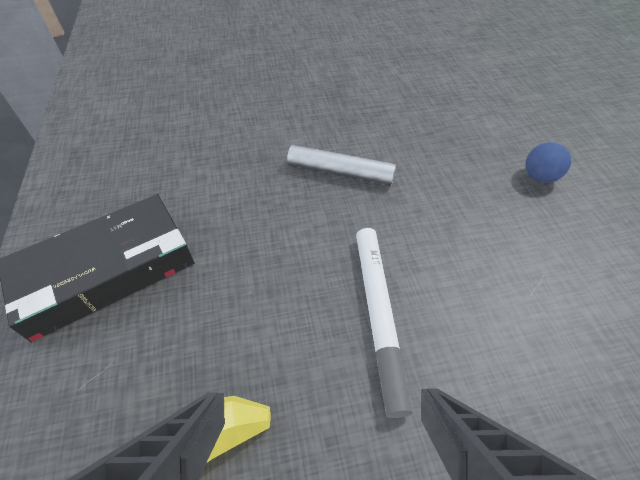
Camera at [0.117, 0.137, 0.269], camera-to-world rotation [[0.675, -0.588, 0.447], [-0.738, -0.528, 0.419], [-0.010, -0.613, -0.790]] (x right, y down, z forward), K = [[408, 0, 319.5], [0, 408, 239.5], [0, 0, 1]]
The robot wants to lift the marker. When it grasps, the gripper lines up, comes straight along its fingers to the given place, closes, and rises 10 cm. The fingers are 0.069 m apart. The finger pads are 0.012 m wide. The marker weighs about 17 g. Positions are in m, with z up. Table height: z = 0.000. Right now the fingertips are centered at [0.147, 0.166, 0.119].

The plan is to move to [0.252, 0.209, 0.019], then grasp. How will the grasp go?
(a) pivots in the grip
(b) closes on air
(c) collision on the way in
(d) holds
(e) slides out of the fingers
e

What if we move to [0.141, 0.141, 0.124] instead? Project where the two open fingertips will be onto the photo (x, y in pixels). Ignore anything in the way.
[258, 475] and [480, 471]

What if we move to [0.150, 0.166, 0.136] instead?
[220, 388] and [434, 384]

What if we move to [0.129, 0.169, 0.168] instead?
[115, 400] and [402, 395]

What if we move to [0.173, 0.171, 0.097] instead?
[273, 369] and [434, 366]

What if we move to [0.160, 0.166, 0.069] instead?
[266, 418] and [415, 416]

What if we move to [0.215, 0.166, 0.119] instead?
[348, 286] and [509, 283]
